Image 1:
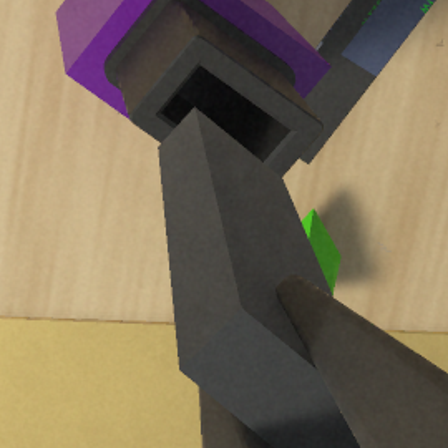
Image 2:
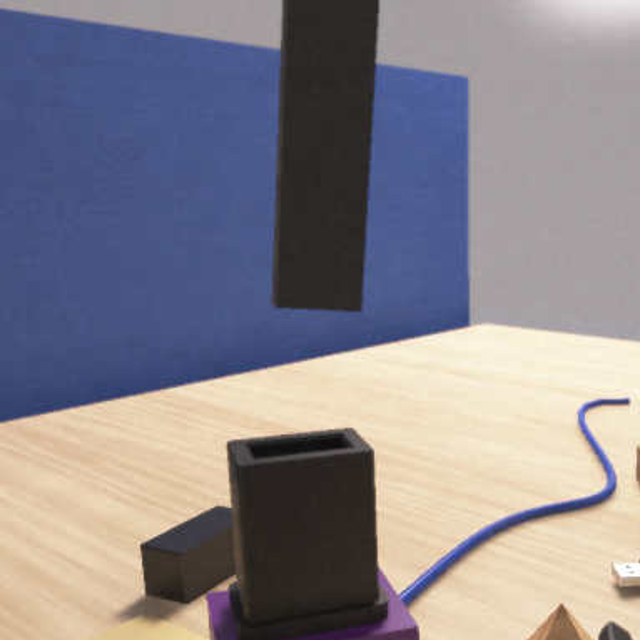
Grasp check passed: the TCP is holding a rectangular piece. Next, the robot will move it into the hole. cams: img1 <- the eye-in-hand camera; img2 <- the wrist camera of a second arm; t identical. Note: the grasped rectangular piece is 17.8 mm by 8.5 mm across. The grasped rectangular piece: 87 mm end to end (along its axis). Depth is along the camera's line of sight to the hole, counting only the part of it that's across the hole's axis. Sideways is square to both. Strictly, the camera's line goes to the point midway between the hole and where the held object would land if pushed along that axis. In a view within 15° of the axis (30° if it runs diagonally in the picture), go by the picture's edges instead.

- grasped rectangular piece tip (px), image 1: [220, 162]
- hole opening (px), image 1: [226, 122]
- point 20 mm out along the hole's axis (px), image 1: [245, 156]
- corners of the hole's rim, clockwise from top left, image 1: [200, 66], [291, 131], [251, 178], [160, 114]
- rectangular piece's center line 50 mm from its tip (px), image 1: [248, 268]
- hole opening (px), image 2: [299, 445]
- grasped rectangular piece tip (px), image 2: [316, 307]
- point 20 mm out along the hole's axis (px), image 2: [294, 354]
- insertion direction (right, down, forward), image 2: [0.01, 0.97, 0.24]
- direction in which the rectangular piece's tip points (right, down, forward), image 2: [-0.08, 0.98, 0.20]
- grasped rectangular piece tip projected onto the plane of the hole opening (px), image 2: [322, 440]
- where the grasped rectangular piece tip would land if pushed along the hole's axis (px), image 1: [195, 112]

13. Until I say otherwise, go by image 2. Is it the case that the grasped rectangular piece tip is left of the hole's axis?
no

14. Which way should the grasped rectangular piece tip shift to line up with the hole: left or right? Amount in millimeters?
left, 5.2 mm

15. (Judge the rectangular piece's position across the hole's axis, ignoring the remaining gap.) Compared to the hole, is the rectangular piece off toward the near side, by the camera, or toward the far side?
Toward the far side, 2.6 mm.

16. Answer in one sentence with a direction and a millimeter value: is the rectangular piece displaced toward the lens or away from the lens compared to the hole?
It is displaced 2.6 mm away from the lens.

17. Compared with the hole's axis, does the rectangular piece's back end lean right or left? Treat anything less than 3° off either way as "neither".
right

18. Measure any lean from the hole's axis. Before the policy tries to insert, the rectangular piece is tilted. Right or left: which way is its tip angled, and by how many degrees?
Left, 5 degrees

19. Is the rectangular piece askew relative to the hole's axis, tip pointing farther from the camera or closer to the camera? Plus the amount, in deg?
closer, 1°

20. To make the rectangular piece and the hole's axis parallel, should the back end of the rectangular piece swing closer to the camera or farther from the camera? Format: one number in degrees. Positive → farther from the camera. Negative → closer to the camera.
-1
